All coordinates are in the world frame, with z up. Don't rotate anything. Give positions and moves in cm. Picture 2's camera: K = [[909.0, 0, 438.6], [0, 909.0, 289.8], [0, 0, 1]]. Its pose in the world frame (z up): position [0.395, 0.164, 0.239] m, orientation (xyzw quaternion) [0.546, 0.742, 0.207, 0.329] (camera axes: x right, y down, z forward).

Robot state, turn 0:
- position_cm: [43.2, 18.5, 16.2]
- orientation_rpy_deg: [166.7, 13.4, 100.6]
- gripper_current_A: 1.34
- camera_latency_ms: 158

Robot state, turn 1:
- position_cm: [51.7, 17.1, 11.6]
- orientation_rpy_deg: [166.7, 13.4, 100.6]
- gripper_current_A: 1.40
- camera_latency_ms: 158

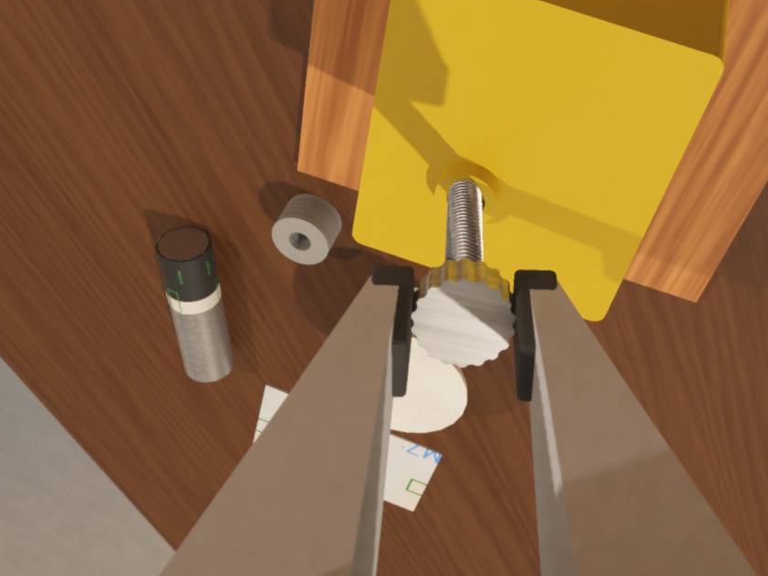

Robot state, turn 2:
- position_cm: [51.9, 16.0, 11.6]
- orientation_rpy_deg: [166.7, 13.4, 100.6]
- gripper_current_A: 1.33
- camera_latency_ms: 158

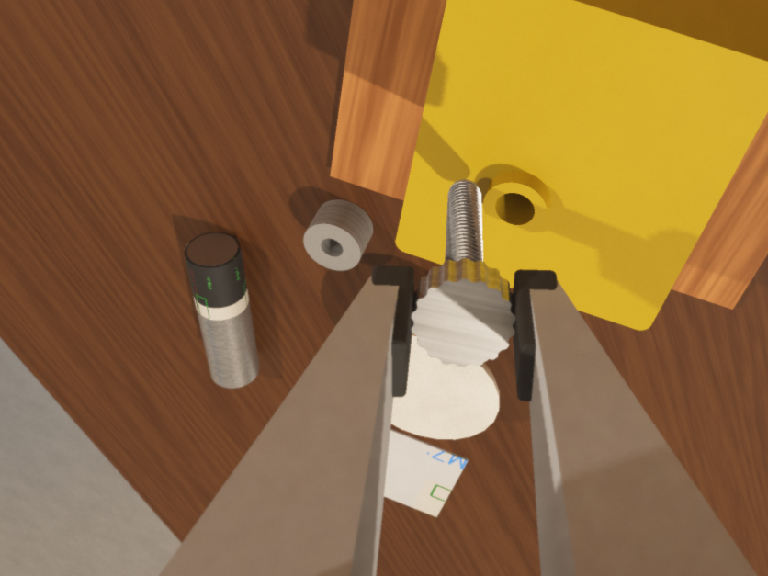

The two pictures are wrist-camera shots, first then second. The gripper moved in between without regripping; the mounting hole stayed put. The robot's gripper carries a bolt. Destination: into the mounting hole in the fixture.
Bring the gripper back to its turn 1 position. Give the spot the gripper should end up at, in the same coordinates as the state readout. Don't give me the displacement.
[51.7, 17.1, 11.6]

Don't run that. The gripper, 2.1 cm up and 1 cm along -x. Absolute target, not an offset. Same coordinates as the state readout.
[50.9, 16.0, 13.7]

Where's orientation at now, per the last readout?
[166.7, 13.4, 100.6]
